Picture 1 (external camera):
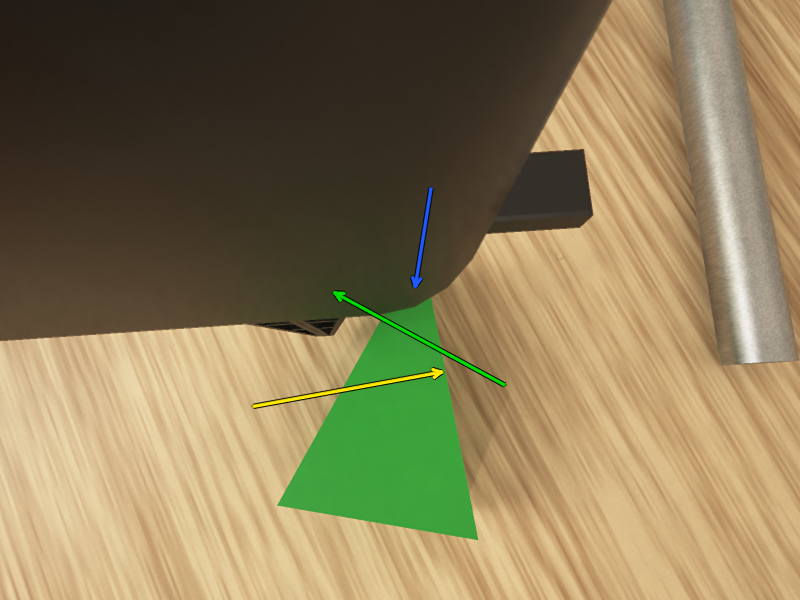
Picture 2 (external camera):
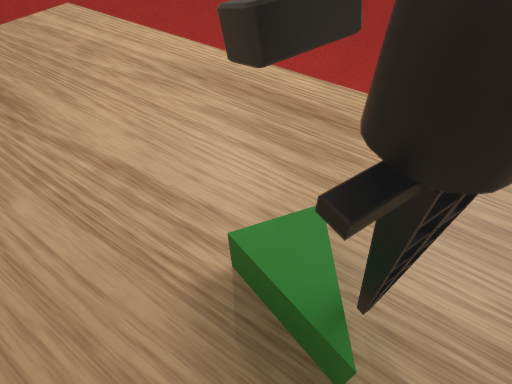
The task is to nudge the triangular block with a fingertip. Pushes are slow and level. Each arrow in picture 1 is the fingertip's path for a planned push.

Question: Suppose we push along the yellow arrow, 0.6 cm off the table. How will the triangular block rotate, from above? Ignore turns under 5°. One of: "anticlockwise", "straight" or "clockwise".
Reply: clockwise

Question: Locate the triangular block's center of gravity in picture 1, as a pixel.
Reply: (393, 421)
